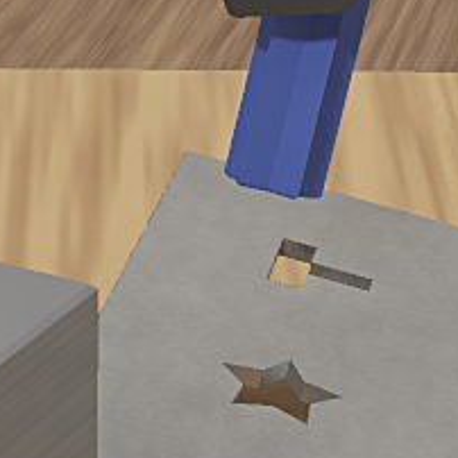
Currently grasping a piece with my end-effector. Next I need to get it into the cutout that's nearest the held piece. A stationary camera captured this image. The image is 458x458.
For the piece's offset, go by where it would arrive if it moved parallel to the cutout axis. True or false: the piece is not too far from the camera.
False

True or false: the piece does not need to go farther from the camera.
True

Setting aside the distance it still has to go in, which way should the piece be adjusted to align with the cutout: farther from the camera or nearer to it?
Nearer

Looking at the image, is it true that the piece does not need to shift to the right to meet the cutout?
No

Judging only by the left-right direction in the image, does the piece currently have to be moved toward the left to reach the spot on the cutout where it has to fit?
No

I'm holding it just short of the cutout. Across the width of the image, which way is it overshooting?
To the left.

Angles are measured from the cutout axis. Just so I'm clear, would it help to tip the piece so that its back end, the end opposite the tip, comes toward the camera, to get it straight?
Yes
